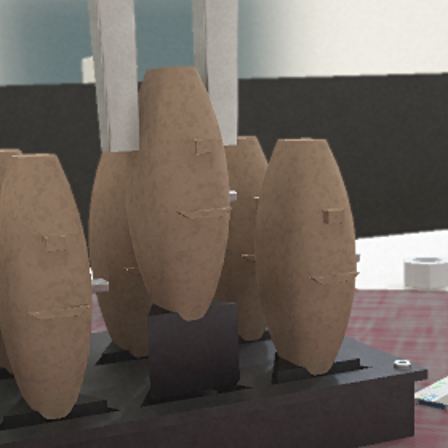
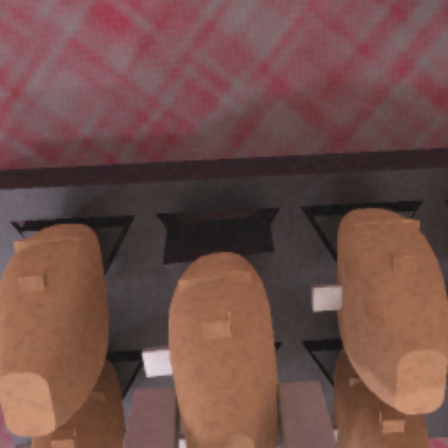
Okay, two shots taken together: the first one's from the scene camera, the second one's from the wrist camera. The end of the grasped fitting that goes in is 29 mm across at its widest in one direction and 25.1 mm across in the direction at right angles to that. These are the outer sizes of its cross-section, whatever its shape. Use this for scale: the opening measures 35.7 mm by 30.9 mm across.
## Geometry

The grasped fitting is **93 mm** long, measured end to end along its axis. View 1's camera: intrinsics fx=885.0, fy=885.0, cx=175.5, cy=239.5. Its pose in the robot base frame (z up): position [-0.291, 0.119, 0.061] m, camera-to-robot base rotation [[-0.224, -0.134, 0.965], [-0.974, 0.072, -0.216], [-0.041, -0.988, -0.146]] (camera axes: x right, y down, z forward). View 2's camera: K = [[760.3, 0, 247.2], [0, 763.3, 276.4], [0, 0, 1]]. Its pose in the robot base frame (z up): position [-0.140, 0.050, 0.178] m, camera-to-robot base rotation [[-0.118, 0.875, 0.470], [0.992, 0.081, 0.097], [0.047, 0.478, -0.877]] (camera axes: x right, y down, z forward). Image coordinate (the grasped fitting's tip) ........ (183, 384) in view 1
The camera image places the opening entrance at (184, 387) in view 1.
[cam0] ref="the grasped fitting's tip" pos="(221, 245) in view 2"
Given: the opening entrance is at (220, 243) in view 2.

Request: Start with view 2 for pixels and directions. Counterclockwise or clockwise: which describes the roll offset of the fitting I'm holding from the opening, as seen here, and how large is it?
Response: Counterclockwise, 4°.
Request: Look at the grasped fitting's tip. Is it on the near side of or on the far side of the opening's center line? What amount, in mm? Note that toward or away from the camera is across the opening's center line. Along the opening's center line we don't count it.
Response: 0.2 mm to the far side
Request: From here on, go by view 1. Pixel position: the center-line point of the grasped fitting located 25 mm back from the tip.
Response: (180, 302)
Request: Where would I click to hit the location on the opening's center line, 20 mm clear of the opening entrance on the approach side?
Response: (182, 322)
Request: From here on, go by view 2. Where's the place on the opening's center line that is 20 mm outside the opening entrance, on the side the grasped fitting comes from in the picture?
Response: (221, 276)
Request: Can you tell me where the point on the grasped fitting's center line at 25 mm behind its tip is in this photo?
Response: (222, 287)
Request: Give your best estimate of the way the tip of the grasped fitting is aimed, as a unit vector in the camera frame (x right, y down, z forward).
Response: [-0.05, -0.48, 0.88]
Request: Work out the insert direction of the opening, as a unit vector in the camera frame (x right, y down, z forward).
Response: [-0.05, -0.48, 0.88]
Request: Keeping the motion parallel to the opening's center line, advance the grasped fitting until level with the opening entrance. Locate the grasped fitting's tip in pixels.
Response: (221, 243)
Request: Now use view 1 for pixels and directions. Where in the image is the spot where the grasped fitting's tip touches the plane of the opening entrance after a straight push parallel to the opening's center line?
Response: (183, 387)
